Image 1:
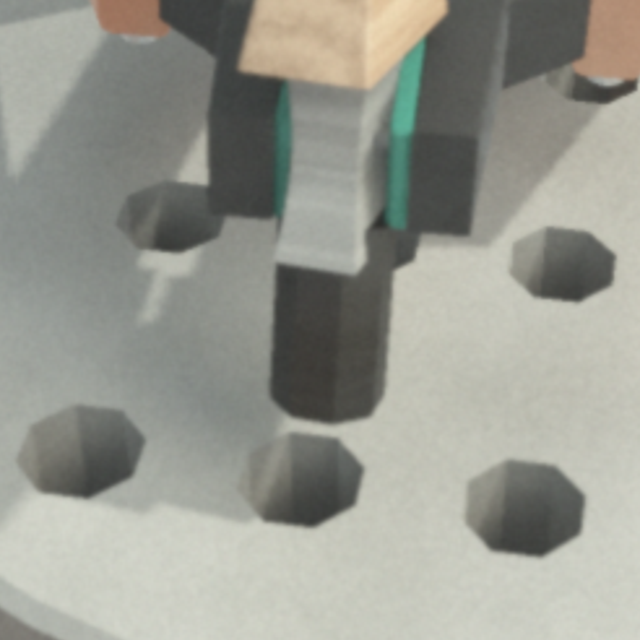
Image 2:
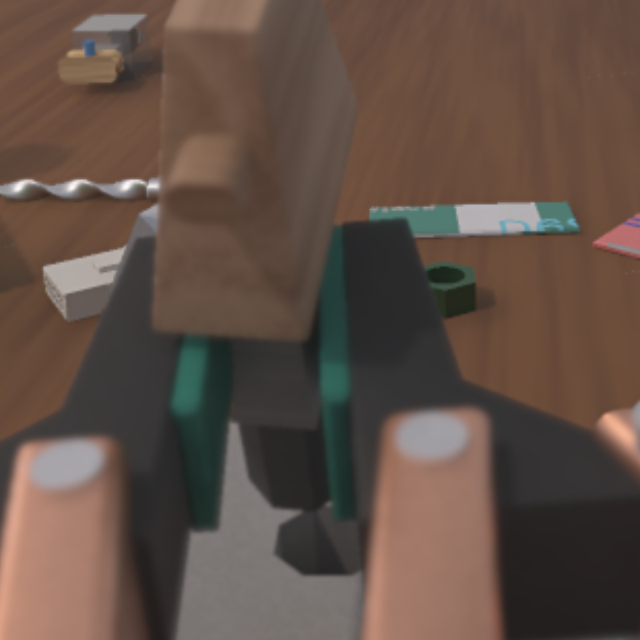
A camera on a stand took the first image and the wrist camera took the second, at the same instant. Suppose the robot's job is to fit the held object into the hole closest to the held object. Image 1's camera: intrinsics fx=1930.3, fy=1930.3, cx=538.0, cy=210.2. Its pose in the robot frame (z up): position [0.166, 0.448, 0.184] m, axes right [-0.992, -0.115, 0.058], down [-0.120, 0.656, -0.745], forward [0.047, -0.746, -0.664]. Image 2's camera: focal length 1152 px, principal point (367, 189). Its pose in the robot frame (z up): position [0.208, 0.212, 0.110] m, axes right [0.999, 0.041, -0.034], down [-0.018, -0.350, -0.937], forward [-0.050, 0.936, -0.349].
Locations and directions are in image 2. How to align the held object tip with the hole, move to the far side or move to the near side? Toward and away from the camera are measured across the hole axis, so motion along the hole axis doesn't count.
Far side
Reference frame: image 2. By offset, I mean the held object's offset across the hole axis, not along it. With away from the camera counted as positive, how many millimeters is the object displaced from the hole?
-2 mm
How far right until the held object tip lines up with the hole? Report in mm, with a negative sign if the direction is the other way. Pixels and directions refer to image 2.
3
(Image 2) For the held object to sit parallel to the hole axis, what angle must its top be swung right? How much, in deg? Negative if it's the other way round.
2
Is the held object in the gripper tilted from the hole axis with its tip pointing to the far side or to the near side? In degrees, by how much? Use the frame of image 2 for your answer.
21 degrees to the far side
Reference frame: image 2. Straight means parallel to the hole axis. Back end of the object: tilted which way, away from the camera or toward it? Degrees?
Toward the camera, 21°
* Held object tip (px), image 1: (327, 400)
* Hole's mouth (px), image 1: (301, 478)
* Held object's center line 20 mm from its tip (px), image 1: (338, 216)
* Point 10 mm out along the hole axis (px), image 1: (299, 414)
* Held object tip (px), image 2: (302, 469)
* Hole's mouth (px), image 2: (331, 539)
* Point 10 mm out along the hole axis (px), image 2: (327, 463)
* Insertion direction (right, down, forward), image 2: [0.03, 0.94, 0.35]
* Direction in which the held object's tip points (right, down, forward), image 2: [0.04, 0.75, 0.66]
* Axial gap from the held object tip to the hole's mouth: 11 mm
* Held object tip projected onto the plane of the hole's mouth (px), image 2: (308, 550)
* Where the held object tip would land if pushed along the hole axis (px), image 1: (328, 468)
